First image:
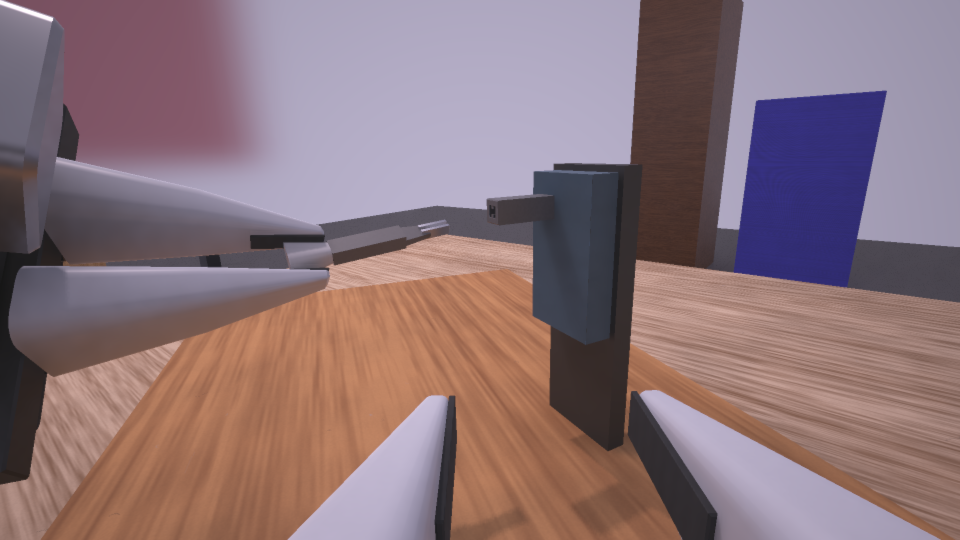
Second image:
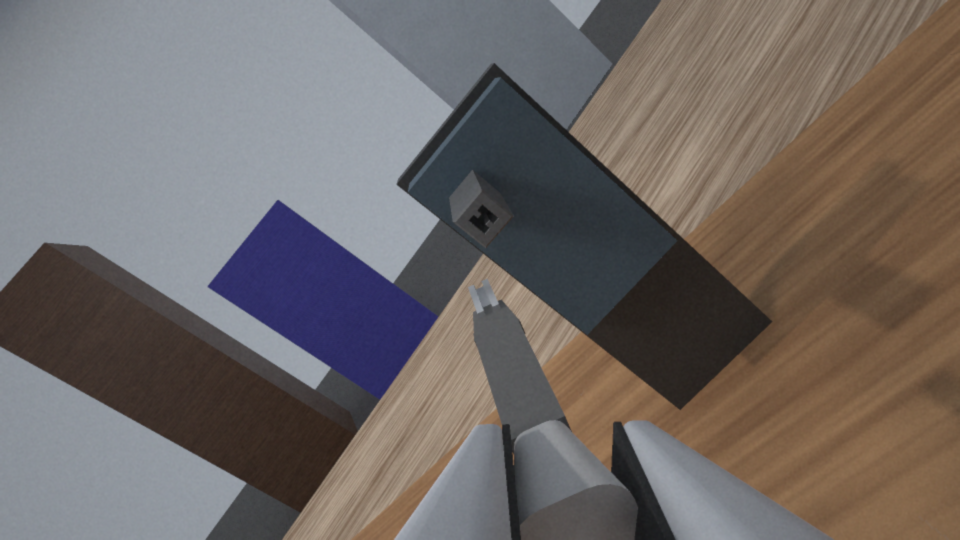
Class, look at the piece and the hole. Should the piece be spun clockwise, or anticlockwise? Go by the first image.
anticlockwise

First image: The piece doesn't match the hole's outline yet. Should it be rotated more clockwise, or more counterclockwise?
It should be rotated more counterclockwise.

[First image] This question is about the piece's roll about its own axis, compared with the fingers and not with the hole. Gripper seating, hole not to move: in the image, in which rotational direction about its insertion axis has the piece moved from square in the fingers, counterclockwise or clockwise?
Counterclockwise

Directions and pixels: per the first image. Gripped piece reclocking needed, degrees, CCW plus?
-21°

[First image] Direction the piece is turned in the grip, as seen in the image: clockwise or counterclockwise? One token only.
counterclockwise

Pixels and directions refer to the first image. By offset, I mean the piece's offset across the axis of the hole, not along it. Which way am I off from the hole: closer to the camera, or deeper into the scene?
Deeper into the scene.

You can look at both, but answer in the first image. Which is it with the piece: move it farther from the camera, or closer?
Move it closer to the camera, 9.1 mm.

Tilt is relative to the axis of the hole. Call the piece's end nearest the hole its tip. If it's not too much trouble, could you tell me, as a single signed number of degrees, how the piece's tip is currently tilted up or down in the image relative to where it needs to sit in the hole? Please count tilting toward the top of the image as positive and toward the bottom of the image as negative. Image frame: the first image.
+6°

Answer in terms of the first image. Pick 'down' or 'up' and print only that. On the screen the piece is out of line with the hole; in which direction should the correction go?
up
